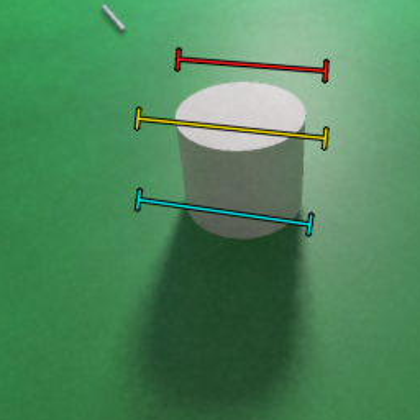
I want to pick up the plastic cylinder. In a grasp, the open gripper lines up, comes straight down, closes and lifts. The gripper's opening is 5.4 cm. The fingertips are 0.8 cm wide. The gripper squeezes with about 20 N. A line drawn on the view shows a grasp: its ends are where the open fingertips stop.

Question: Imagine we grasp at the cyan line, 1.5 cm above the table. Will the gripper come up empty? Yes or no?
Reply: Yes
